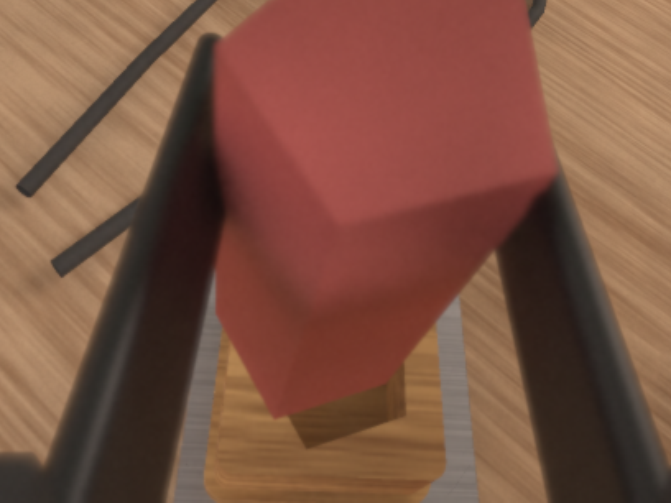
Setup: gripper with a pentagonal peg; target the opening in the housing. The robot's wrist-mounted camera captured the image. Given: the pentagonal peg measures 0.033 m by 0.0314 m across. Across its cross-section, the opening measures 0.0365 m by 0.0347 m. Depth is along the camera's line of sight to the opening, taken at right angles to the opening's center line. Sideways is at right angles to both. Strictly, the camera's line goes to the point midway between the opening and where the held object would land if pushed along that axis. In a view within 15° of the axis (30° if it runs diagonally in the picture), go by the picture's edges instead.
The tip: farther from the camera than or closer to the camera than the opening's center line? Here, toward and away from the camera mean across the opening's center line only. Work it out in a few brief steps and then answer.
Tip at (310,319), opening at (336,355)
Gap along the axis ≈ 32.3 mm
Pushed straight in, it lands at (289,368)
Its miss has a component of 35.6 px closer to the camera
Scale that way ≈ 4.77 px/mm
Offset = 35.6 / 4.77 = 7.5 mm
=> Closer

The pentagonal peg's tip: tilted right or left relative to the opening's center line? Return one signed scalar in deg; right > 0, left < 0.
1

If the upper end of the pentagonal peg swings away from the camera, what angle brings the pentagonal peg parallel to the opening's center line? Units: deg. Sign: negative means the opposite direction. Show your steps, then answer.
Tip at (310,319)
50 mm back along its center line: (349,206)
If it were straight, that would be at (363,193)
The difference has a component of 17.6 px closer to the camera
At about 6.83 px/mm, that's 17.6 / 6.83 = 2.6 mm
Its upper end leans asin(2.6 / 50) = 3° that way, so its tip points farther from the camera
=> 3

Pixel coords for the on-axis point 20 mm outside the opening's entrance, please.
(353,326)

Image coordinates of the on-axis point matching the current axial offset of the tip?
(365,305)

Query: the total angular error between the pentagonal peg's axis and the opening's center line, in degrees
3 deg
